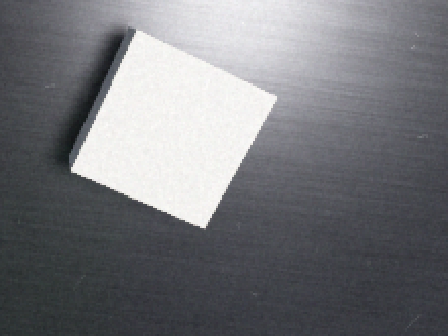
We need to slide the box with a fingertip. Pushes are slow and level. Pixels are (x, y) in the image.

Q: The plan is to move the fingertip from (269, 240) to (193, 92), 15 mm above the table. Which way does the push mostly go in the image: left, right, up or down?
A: up

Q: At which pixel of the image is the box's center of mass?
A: (167, 128)

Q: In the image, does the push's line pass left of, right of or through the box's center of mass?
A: Right of it

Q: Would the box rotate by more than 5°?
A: Yes
